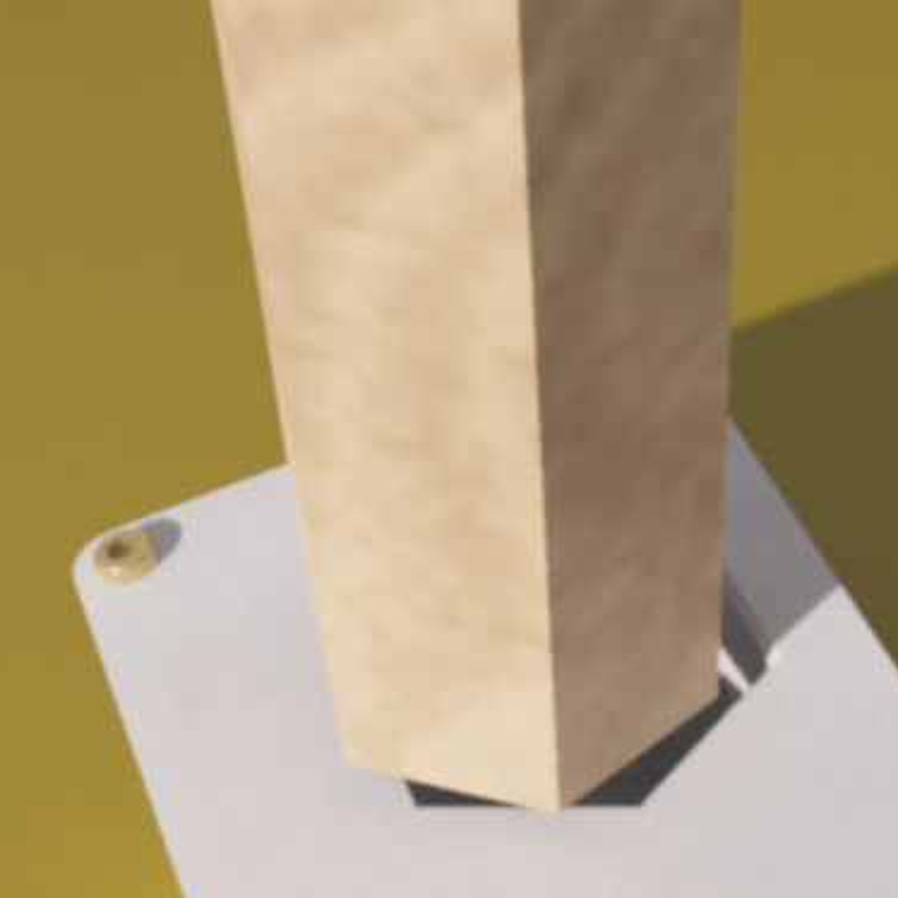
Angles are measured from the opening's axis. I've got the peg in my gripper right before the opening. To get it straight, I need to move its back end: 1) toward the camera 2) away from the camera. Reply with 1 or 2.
2
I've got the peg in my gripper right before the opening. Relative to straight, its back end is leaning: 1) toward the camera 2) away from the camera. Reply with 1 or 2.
1
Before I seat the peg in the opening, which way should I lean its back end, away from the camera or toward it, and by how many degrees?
Away from the camera, by 6 degrees.
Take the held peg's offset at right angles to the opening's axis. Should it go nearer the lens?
No
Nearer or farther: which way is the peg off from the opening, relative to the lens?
Nearer
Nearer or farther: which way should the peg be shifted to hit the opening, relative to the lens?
Farther
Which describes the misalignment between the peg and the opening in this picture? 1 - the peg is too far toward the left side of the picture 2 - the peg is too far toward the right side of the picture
1
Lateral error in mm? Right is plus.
-4 mm
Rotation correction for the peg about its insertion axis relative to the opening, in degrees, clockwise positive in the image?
-8
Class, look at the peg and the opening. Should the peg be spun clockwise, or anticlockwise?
anticlockwise
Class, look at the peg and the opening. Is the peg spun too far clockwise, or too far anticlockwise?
clockwise
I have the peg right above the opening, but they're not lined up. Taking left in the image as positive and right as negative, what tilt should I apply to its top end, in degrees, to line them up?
9°
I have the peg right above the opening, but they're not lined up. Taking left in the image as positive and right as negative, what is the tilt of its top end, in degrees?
-9°
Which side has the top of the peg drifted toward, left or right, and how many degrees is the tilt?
Right, 9°
